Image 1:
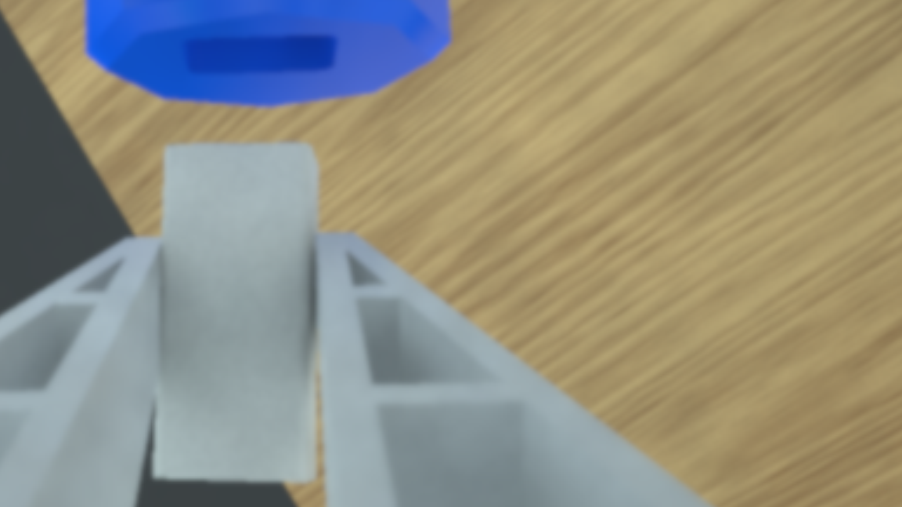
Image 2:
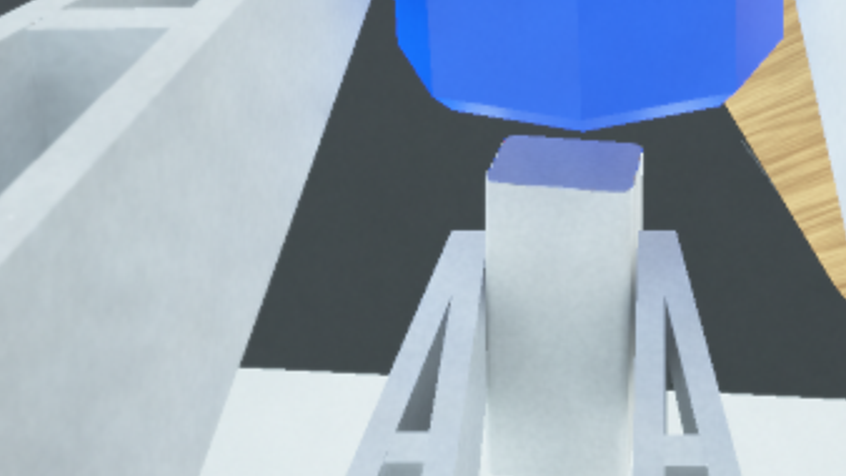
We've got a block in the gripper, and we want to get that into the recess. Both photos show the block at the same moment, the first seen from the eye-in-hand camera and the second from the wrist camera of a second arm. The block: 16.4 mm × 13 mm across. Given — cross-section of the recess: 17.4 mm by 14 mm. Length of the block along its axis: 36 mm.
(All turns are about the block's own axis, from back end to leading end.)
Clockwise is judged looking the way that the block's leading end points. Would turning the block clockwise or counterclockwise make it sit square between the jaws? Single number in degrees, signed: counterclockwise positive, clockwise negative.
-5
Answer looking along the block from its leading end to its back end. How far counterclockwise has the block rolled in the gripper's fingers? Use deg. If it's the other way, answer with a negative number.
-5
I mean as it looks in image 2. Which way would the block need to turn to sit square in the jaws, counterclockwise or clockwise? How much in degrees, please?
5 degrees counterclockwise
